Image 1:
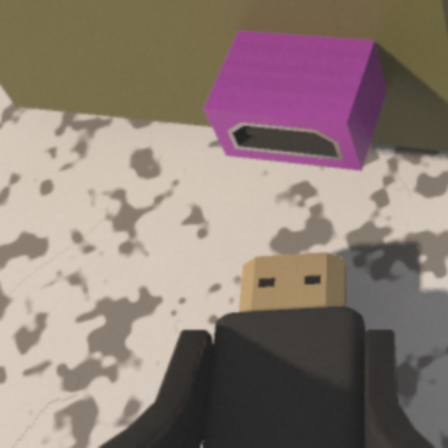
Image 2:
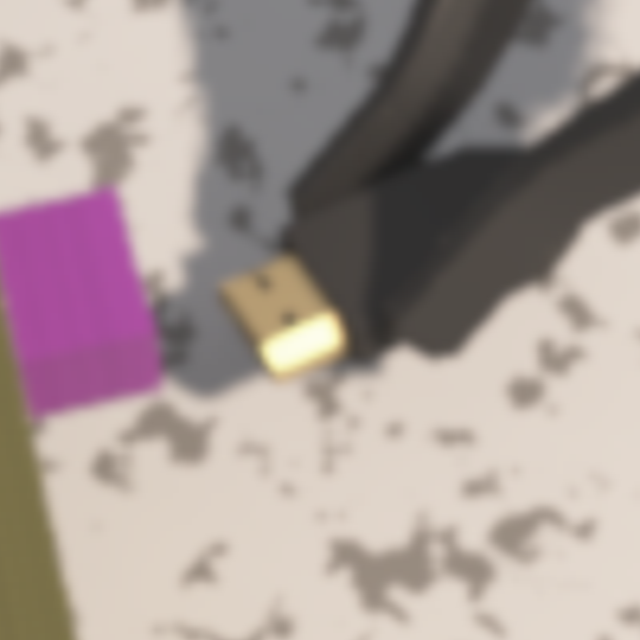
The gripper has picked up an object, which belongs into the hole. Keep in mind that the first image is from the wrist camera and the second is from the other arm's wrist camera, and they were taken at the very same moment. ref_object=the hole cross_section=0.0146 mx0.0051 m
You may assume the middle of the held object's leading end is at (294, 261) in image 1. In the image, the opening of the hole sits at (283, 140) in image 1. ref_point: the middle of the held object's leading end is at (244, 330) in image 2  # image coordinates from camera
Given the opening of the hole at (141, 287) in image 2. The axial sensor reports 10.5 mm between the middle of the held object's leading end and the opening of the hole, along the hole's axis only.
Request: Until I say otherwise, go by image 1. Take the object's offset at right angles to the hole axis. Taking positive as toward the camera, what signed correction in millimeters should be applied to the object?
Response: +11.8 mm

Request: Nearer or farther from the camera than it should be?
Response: farther

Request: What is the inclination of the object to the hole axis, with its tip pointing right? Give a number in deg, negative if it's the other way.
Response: -14

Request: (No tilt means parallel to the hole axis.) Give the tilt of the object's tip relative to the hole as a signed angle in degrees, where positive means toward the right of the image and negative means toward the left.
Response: -14°

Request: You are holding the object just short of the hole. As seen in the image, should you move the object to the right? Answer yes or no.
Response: No

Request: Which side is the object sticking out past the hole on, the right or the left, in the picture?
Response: right

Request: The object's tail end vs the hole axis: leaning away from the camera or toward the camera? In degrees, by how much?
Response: toward, 6°

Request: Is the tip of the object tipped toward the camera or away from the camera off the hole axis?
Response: away

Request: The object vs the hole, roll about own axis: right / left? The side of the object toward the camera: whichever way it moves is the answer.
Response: right
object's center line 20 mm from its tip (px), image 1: (286, 402)
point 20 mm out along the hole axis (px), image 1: (233, 271)
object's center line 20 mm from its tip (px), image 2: (403, 258)
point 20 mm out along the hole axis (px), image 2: (326, 246)
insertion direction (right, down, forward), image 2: [-0.97, 0.21, -0.13]
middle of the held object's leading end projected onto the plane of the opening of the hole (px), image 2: (150, 351)
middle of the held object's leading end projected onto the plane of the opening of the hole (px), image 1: (315, 198)

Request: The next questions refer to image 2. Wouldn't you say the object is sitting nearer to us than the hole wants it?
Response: No

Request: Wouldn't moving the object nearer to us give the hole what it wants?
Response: Yes
